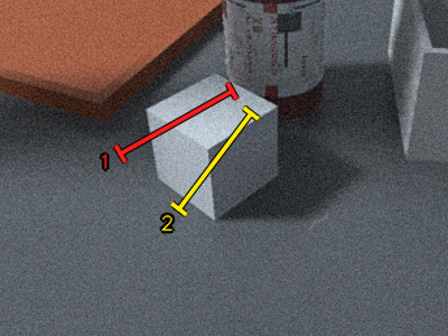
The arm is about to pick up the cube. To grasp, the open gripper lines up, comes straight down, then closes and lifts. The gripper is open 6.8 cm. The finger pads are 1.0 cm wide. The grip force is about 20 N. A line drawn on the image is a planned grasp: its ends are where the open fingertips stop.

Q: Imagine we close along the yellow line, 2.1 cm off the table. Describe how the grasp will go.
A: It's held firmly, and lifts cleanly.
